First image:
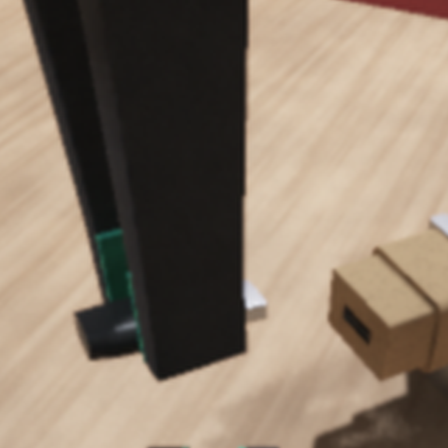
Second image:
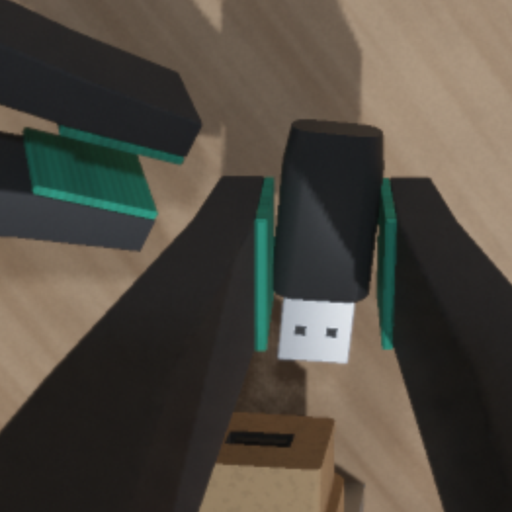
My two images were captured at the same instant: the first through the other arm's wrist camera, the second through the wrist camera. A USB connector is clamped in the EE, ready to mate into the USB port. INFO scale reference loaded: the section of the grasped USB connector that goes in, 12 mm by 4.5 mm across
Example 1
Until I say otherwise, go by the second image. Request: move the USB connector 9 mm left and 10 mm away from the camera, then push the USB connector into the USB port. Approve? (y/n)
No. Tilt the USB connector's tail end 5° left and 3° away from the camera, pivoting on its leading end. Twist it 9° clockwise, as seen from its tail end. Then make that move, and guide it straight in.
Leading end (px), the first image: (258,299)
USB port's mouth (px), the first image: (356,324)
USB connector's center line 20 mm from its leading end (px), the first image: (175,316)
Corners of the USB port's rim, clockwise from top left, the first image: (344,303), (371,332), (369,347), (342,317)
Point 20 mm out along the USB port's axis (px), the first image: (284,349)
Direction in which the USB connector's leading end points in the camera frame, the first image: [0.91, -0.23, 0.35]
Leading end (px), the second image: (313,355)
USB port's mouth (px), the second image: (259,438)
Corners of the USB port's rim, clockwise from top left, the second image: (230,430), (295,434), (290,447), (223,443)
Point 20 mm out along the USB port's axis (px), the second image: (260,338)
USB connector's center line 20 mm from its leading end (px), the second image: (324,248)
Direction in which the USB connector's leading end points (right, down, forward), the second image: [-0.13, 0.96, 0.26]
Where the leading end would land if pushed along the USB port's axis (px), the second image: (311,465)
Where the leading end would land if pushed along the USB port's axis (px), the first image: (335,274)
